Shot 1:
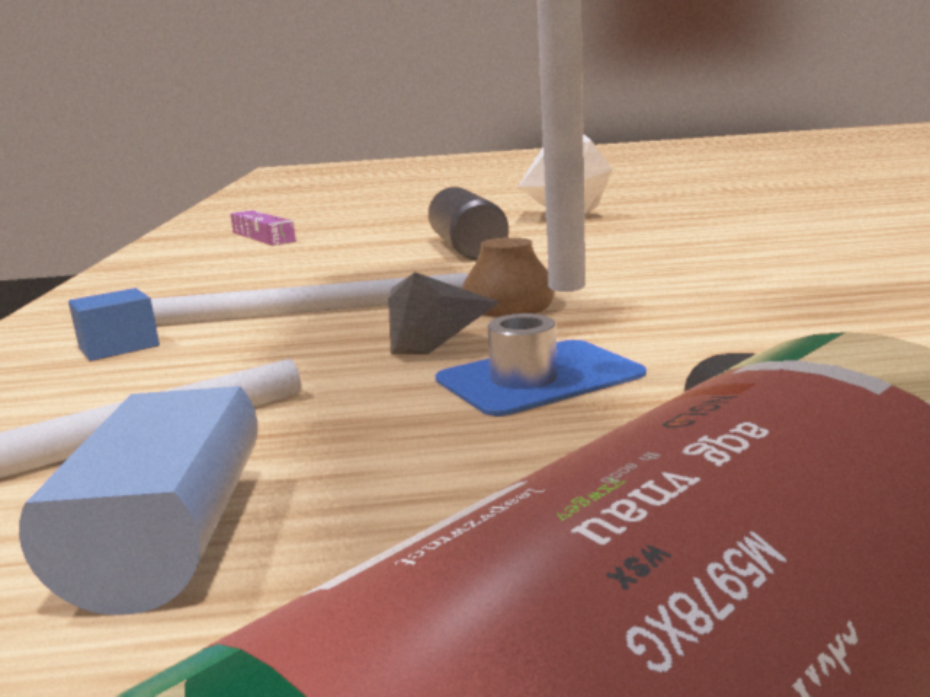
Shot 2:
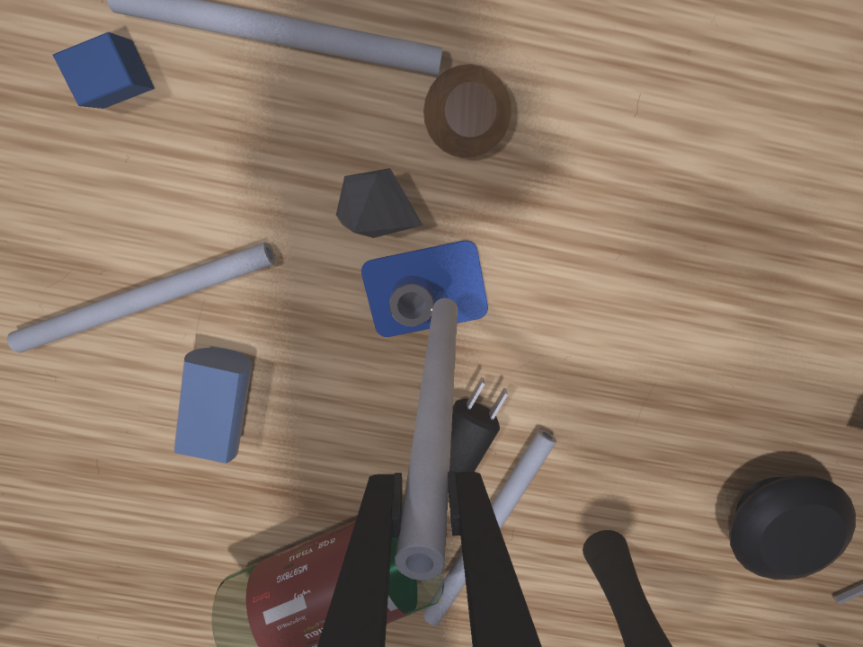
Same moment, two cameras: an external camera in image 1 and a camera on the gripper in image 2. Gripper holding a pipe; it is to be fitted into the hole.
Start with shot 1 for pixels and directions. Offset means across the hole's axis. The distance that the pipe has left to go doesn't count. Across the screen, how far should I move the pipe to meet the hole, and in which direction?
14 mm to the left
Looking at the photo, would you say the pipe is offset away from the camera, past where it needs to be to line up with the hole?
Yes
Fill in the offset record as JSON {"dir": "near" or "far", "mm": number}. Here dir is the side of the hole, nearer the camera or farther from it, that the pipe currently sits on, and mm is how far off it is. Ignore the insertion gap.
{"dir": "far", "mm": 6}
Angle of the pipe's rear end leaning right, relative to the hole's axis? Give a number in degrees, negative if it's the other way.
-1
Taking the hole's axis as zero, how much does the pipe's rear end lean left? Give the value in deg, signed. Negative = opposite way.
1
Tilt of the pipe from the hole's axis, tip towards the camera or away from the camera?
Away
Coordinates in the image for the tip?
[567, 284]
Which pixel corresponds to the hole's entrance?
[521, 323]
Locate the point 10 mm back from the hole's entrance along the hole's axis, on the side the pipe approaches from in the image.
[520, 289]
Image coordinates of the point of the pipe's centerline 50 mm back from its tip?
[562, 109]
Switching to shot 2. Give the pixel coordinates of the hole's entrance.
[411, 305]
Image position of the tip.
[445, 309]
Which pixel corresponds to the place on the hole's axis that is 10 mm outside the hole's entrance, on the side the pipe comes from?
[410, 312]
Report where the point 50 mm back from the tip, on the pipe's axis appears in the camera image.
[439, 367]
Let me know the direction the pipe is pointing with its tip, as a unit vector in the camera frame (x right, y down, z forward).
[0.06, -0.43, 0.90]
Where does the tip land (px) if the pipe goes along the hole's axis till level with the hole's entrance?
[444, 303]
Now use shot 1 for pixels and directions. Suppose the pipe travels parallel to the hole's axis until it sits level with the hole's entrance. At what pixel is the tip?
[567, 315]
